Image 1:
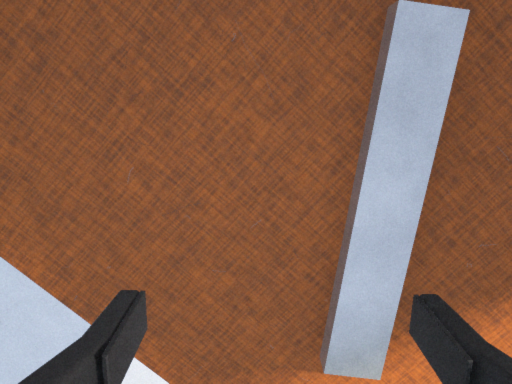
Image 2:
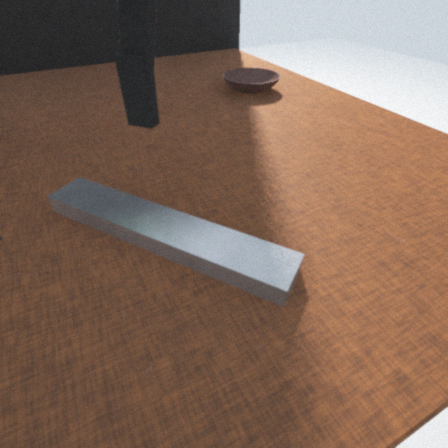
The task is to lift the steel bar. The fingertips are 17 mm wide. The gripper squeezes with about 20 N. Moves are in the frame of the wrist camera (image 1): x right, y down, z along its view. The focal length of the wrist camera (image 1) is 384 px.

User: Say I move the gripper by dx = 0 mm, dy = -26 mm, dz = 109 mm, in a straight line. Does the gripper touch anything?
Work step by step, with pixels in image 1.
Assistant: Path of the gripper's tip: (278, 311) to (269, 222)
Height above the table: 115 mm to 3 mm
After 97 mm, a finger hits the steel bar at (351, 242).
Answer: Yes

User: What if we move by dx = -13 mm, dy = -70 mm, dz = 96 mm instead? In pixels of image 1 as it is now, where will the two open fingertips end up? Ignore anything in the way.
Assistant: (168, 154) and (330, 156)

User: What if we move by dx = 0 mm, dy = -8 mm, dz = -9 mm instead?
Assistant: (139, 295) and (420, 299)

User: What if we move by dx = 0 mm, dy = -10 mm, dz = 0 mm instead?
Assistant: (146, 283) and (410, 287)

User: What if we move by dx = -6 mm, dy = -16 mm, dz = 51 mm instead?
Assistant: (162, 248) and (359, 251)

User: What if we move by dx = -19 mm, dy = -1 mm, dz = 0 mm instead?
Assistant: (96, 307) and (360, 311)

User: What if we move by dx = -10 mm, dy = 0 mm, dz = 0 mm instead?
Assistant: (120, 309) and (385, 313)

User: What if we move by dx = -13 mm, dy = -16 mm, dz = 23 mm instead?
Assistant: (132, 258) and (361, 262)
